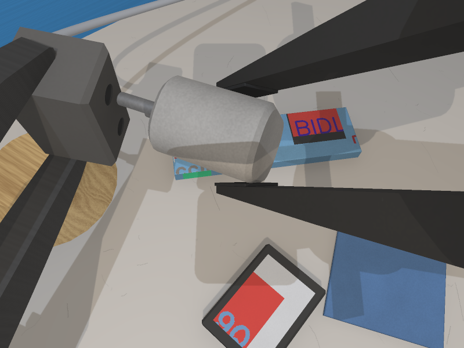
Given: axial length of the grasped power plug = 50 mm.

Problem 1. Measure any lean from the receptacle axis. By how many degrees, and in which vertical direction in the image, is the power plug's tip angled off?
6° up
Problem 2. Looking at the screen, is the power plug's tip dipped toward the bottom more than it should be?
No
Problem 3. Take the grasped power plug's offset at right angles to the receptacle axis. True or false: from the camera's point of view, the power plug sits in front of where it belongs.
False
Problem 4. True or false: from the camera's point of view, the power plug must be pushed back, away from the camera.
False
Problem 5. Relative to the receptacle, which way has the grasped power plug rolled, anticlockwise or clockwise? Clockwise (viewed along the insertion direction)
anticlockwise
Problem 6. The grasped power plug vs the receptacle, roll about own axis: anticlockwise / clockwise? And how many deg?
24 deg anticlockwise
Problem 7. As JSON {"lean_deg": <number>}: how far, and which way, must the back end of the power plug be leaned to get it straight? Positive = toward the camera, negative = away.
{"lean_deg": -16}
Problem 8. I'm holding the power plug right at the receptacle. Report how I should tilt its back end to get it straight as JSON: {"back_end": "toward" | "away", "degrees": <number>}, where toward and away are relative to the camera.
{"back_end": "away", "degrees": 16}
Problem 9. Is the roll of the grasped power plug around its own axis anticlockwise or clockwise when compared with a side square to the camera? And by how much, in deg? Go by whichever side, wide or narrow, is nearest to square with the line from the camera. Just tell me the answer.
4 deg clockwise
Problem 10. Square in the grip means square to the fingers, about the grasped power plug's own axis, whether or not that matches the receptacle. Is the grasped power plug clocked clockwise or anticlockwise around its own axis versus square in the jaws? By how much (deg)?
3 deg clockwise
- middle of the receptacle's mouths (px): [115, 111]
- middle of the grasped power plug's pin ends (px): [134, 104]
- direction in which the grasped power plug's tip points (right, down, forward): [-0.92, -0.32, 0.25]
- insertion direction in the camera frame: [-0.98, -0.19, -0.01]
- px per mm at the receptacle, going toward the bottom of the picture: 3.1
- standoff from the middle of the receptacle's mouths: 3.0 mm
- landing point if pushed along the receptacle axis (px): [125, 103]
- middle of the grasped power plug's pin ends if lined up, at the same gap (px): [124, 113]
